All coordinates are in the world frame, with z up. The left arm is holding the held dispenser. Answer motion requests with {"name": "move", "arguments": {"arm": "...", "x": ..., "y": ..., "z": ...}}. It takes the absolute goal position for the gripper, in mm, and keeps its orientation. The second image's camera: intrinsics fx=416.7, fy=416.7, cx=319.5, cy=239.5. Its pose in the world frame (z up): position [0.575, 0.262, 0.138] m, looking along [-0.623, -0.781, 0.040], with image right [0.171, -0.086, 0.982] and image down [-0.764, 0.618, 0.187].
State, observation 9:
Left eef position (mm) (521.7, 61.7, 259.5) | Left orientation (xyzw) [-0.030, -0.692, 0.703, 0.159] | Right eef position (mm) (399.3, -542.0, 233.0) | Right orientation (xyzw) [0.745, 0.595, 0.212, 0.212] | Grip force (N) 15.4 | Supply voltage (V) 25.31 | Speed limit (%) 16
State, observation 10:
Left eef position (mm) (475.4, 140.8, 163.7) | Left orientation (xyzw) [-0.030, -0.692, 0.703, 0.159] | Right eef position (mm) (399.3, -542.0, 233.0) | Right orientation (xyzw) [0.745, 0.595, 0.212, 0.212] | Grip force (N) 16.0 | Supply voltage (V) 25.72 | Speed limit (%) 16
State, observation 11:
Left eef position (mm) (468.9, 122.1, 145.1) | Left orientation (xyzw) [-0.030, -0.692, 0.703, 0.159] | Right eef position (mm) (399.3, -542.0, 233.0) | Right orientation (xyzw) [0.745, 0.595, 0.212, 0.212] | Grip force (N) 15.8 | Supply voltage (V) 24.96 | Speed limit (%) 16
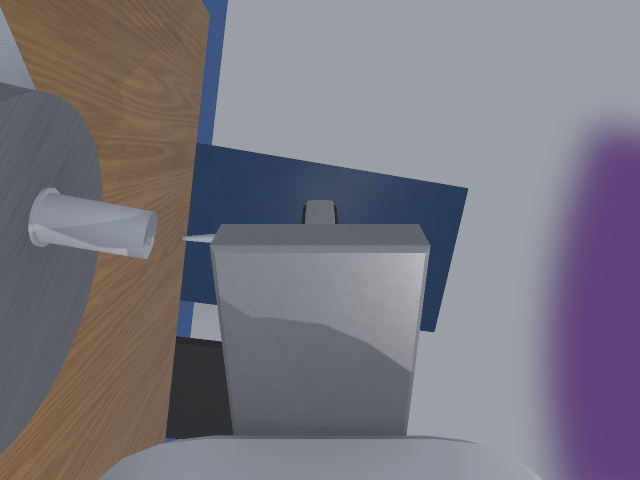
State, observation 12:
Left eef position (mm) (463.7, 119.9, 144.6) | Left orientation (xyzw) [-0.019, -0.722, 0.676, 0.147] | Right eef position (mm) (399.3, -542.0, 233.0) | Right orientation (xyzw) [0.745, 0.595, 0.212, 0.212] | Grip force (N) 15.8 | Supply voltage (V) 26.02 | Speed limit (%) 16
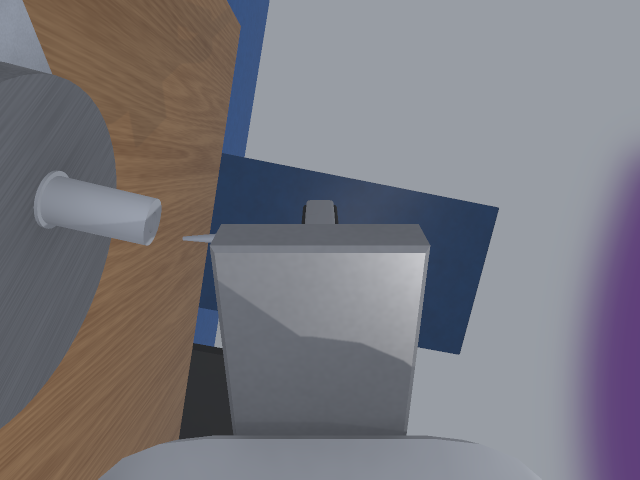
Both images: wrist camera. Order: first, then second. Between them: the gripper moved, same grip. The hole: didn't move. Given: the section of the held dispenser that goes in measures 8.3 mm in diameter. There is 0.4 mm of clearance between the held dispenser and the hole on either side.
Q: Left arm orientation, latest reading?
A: [-0.019, -0.722, 0.676, 0.147]
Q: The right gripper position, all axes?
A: (399.3, -542.0, 233.0)
